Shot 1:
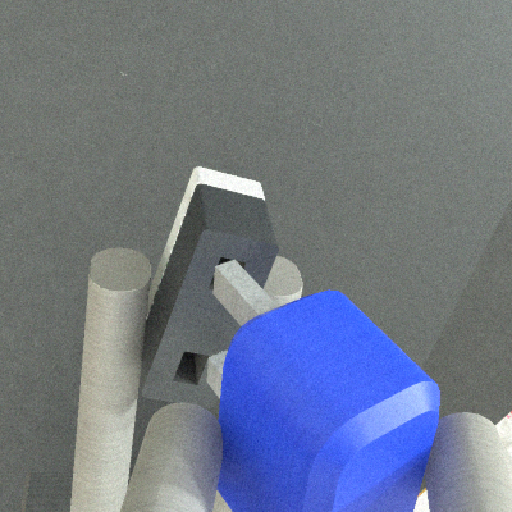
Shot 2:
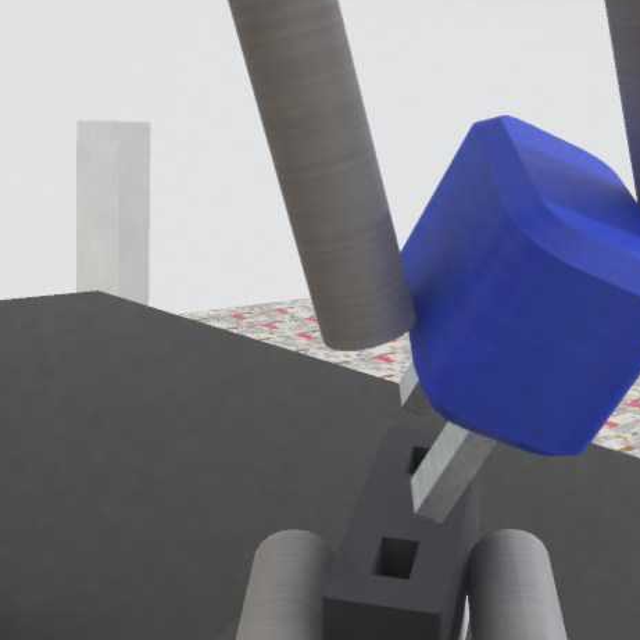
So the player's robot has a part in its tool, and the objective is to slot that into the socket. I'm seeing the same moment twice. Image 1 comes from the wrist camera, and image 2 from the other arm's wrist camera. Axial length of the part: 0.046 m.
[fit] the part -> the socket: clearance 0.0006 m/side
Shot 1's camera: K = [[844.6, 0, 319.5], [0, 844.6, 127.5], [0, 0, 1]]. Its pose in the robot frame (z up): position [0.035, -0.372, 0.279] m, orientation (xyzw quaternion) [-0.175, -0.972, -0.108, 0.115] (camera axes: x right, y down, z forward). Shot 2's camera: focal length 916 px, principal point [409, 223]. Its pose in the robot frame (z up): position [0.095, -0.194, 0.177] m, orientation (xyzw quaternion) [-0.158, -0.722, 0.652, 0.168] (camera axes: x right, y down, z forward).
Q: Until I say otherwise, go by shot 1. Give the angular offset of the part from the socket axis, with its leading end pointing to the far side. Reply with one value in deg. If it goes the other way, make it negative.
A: -12

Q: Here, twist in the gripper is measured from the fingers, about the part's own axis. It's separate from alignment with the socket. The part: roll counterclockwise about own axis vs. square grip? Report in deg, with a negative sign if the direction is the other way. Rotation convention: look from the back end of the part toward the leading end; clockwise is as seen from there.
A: -7

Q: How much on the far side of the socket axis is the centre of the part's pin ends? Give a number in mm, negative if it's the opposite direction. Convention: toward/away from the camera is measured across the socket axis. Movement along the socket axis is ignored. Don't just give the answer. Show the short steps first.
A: Shot 1: leading end at [218, 321], socket at [208, 323]
Shot 2: leading end at [416, 448], socket at [411, 505]
Let g be the gap along the axis, d the offset away from shot 1's camera, and s the offset to the right in shot 1
s ≈ 1.9 mm
In shot 1 it looks -0.1 mm out along the axis: 0.6 g + 0.8 d - 0.01 s = -0.1
In shot 2 it looks 7.8 mm out along the axis: 0.81 g - 0.58 d + 0.14 s = 7.8
Solving: g = 6.0 mm, d = -4.6 mm
Answer: -4.6

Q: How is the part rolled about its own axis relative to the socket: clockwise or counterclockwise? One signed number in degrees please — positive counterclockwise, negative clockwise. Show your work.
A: Across its leading end, its midline runs from [209, 325] to [228, 317]
Matched to the socket, that would run from [209, 322] to [227, 320]
So it's rolled about 18° counterclockwise
Answer: 18
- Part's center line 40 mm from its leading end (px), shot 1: [353, 481]
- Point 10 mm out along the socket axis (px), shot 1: [212, 356]
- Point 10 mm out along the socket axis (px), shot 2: [411, 444]
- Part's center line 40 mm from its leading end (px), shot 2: [561, 221]
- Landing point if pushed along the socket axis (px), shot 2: [416, 484]
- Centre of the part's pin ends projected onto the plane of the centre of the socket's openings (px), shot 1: [216, 301]

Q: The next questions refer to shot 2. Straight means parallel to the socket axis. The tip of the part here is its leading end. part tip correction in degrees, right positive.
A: 27

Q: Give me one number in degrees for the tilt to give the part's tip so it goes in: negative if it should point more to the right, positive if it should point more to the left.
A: -27°
